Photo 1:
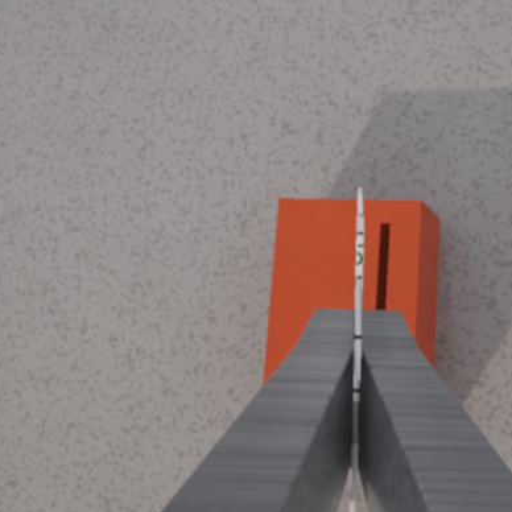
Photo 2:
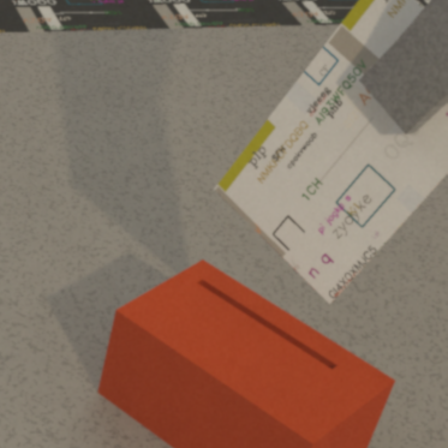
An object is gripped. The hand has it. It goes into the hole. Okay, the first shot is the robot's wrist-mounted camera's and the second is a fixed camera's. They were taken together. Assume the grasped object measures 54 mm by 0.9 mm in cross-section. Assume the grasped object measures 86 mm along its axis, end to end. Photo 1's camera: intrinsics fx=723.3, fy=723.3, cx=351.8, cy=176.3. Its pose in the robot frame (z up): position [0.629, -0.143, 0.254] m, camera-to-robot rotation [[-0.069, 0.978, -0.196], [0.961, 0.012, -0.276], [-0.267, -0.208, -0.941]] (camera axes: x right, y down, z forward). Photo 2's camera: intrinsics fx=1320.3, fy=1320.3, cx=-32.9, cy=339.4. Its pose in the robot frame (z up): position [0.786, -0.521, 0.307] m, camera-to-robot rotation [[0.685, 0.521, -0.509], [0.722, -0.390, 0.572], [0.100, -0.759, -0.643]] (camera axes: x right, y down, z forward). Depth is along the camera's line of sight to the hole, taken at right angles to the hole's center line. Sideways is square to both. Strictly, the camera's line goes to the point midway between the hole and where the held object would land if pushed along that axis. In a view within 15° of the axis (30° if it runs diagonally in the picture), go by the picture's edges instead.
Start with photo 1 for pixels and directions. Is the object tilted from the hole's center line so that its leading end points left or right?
left
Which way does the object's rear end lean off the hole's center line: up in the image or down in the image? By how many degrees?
down, 16°
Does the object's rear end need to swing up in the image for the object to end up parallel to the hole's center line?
yes
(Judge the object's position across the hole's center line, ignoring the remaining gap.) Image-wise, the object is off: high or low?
High
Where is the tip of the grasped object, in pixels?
(356, 288)
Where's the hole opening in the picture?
(380, 315)
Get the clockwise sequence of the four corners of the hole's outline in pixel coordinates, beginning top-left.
(380, 222), (390, 223), (380, 413), (369, 412)
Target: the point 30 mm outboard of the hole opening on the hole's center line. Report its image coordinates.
(353, 312)
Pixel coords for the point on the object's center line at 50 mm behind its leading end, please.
(356, 343)
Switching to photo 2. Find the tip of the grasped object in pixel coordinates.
(270, 245)
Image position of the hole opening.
(265, 322)
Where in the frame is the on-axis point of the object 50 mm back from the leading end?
(369, 126)
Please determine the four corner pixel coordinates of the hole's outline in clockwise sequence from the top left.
(196, 282), (202, 279), (337, 365), (332, 369)
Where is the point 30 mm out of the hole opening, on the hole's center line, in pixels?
(288, 250)
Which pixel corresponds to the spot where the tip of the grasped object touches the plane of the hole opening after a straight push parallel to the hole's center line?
(250, 313)
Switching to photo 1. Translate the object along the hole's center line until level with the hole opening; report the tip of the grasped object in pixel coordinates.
(381, 294)
